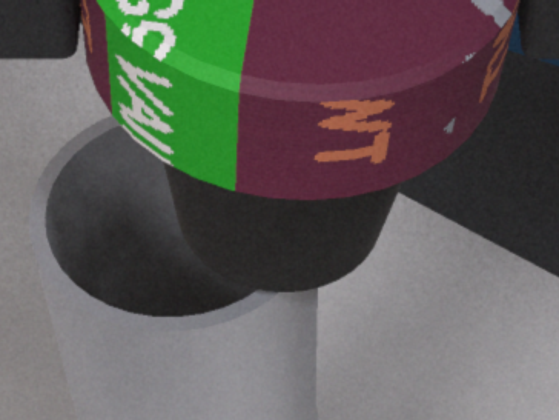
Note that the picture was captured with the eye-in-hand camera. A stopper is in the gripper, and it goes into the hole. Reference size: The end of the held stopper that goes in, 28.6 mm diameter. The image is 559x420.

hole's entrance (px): (174, 211)
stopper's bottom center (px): (280, 208)
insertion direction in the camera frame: [0.00, 0.49, 0.87]
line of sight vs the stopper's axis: 39°
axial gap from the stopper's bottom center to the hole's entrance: 1 mm
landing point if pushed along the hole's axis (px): (280, 213)
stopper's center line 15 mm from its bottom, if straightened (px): (278, 113)
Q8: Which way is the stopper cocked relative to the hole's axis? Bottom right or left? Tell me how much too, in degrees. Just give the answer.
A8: 4° left
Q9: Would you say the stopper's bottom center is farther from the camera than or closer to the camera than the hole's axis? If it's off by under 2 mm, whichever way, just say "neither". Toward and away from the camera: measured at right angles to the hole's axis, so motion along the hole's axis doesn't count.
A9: neither
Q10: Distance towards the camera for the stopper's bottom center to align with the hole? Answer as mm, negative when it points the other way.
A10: -1
